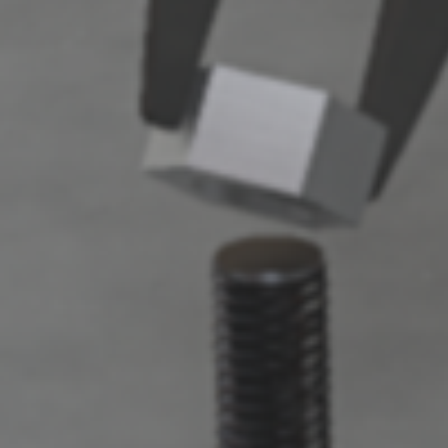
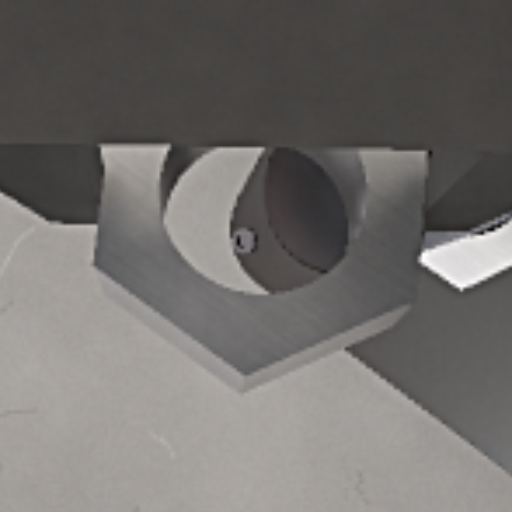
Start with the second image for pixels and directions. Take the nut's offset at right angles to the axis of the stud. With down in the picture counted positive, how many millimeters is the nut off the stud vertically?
1.9 mm

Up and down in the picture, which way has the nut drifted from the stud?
Down

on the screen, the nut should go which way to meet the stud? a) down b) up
b

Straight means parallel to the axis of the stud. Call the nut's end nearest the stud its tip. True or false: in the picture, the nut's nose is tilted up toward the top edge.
False

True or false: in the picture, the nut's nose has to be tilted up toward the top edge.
True

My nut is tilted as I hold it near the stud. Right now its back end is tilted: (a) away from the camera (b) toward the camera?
b

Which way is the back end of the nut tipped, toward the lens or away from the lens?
Toward the lens

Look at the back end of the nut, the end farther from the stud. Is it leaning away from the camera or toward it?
Toward it

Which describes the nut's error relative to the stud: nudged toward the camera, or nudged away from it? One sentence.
It's nudged away from the camera.

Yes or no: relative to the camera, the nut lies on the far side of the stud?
Yes

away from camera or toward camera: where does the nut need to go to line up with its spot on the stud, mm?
toward camera, 5.0 mm
